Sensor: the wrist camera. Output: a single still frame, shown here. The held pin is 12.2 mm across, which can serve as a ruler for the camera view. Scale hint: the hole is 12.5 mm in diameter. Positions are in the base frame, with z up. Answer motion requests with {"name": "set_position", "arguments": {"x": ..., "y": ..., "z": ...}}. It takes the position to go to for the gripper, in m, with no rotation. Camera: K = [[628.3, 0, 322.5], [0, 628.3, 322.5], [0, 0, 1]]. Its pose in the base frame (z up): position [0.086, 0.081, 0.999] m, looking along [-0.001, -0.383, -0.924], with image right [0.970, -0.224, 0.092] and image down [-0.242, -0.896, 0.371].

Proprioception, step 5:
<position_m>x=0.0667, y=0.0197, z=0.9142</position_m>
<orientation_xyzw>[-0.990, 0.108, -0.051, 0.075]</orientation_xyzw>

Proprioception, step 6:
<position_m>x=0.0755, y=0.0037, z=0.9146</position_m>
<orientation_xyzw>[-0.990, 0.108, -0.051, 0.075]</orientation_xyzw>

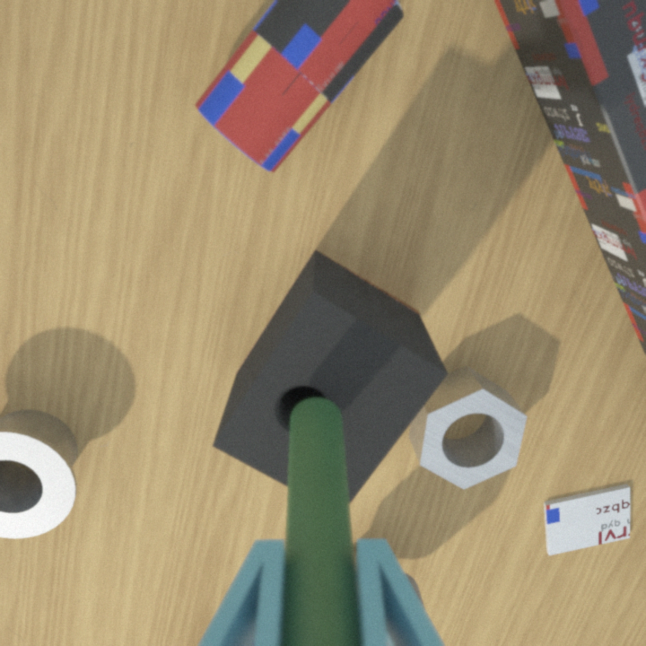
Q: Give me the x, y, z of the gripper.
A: x=0.0755, y=0.0037, z=0.9146
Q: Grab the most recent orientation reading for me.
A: [-0.990, 0.108, -0.051, 0.075]
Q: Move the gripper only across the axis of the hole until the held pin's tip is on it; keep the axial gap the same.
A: {"name": "set_position", "arguments": {"x": 0.0724, "y": 0.0044, "z": 0.9143}}
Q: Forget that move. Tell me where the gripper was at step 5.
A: x=0.0667, y=0.0197, z=0.9142
